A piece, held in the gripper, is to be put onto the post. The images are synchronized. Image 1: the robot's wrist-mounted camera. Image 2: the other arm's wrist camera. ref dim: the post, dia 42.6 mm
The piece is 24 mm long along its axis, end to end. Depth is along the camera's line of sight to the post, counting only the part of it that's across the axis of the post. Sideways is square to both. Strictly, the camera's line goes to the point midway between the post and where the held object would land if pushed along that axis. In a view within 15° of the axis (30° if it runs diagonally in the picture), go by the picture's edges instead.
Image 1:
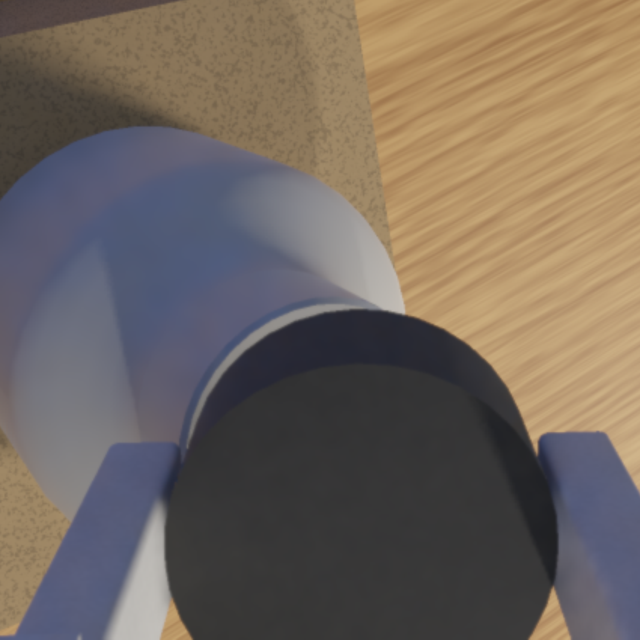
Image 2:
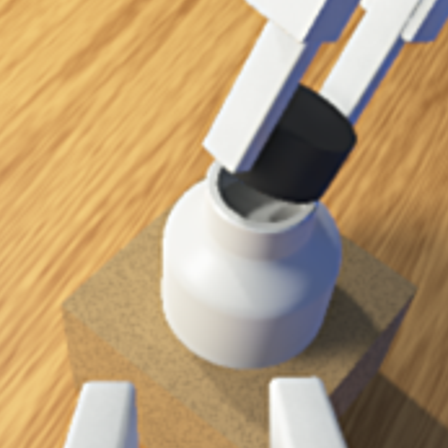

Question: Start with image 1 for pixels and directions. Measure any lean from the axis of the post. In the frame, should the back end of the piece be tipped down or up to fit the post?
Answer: up

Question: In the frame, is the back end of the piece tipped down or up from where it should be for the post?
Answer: down

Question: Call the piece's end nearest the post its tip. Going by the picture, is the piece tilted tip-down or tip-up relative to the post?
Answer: tip-up

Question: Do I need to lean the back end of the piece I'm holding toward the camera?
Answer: No.

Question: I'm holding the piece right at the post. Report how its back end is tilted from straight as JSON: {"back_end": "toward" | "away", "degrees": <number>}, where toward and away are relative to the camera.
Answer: {"back_end": "toward", "degrees": 21}
